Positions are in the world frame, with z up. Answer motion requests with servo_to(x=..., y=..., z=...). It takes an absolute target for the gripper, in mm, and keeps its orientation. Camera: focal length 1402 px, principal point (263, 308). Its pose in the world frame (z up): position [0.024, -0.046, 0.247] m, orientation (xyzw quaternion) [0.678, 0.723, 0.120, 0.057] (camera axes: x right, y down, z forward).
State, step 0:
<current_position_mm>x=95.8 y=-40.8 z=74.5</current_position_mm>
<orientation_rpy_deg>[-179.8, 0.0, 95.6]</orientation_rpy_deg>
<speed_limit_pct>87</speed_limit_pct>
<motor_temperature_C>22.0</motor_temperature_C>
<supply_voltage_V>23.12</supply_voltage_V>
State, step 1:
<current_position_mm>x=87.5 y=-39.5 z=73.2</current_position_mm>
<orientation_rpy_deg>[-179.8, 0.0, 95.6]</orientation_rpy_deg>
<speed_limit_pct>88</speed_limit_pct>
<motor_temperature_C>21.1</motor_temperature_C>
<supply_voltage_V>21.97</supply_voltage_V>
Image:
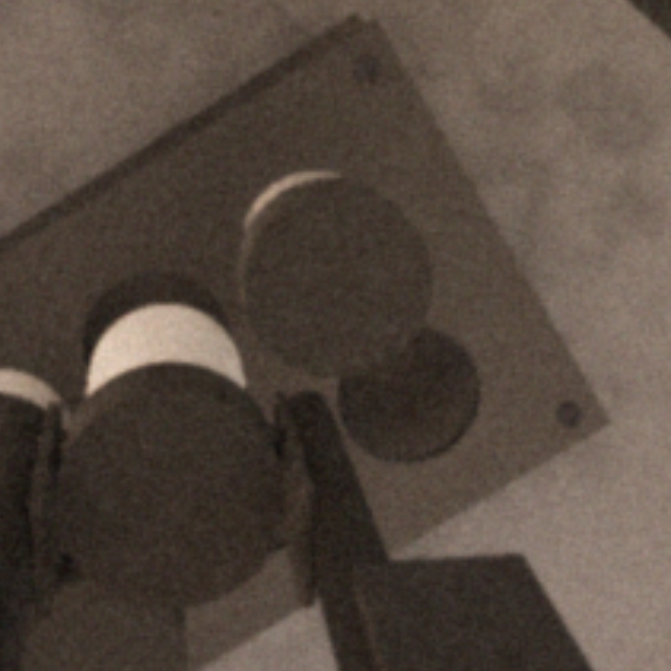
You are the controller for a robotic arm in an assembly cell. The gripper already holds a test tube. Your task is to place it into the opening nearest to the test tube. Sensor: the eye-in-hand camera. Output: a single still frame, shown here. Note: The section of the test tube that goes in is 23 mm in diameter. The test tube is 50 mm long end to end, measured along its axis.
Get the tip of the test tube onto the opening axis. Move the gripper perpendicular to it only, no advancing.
servo_to(x=87.3, y=-40.8, z=73.2)
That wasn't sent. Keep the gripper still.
servo_to(x=87.5, y=-39.5, z=73.2)
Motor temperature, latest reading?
21.1 C
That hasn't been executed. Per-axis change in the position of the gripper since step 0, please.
x=-8.3 y=1.3 z=-1.3
